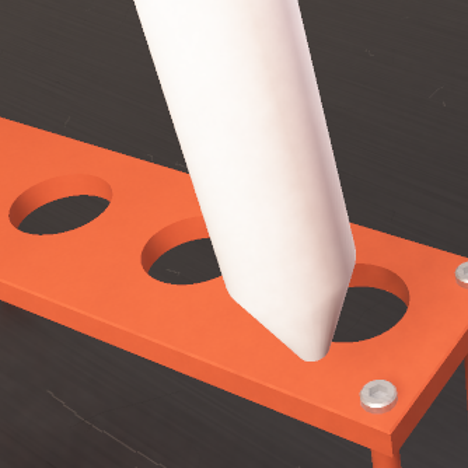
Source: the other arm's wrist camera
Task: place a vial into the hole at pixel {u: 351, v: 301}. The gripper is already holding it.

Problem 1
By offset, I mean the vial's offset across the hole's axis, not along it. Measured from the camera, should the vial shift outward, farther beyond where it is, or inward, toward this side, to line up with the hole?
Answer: Outward

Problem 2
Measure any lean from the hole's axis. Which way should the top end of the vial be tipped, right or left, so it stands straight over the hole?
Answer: It should be tipped right.

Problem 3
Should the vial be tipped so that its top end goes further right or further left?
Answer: right

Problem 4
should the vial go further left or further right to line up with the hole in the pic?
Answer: further right

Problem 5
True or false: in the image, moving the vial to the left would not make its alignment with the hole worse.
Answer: False
